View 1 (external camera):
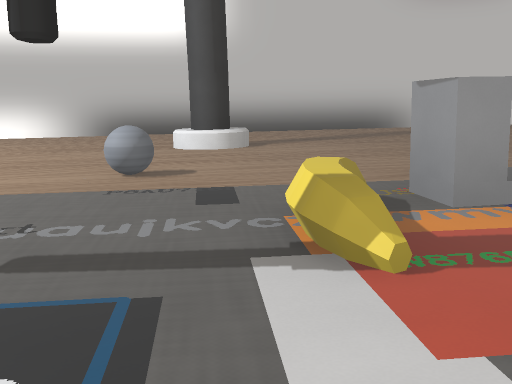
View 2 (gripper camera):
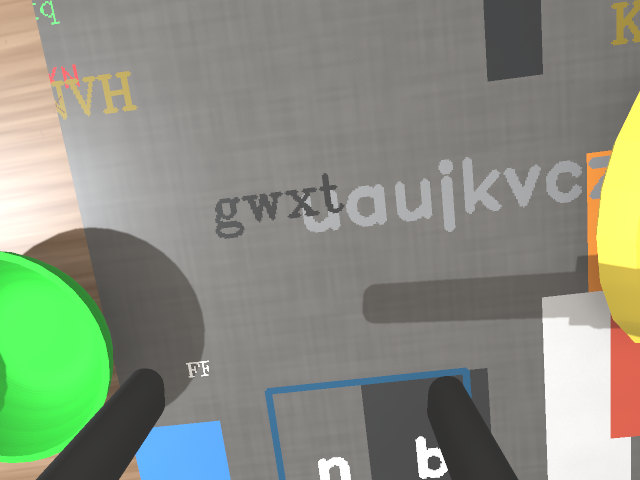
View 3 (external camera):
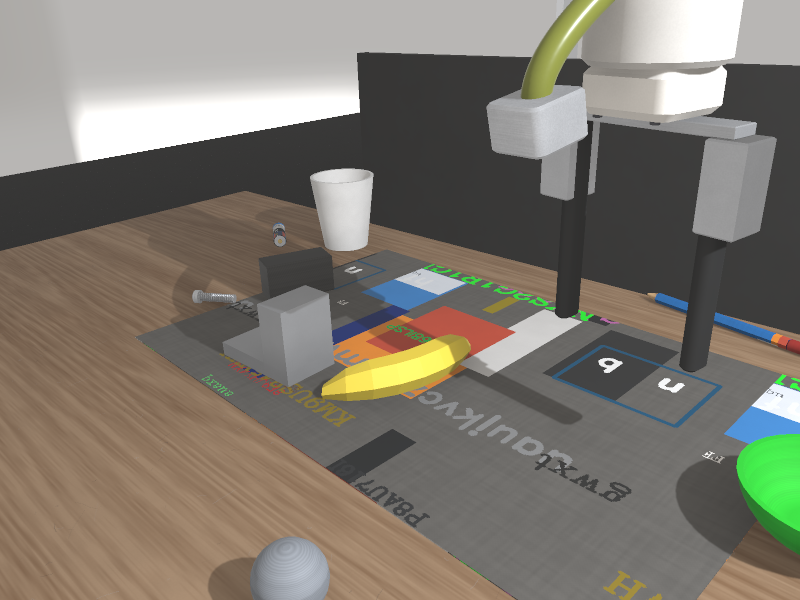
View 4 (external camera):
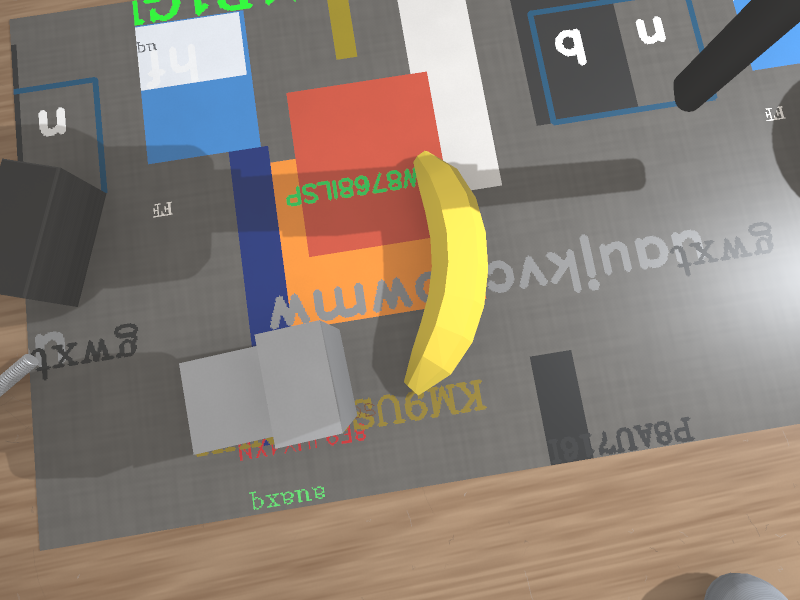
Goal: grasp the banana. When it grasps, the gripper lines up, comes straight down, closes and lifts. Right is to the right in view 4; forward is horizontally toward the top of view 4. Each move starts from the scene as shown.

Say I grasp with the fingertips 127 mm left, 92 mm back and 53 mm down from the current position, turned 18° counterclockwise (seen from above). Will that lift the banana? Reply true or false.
false

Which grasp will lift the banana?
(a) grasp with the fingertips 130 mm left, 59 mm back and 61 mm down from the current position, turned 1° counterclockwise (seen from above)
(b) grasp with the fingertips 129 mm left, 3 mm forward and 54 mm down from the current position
(a)

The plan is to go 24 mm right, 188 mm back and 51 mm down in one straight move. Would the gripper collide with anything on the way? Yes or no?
No

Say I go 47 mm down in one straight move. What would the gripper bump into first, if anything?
Nothing

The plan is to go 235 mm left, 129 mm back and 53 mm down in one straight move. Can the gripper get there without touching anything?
No.
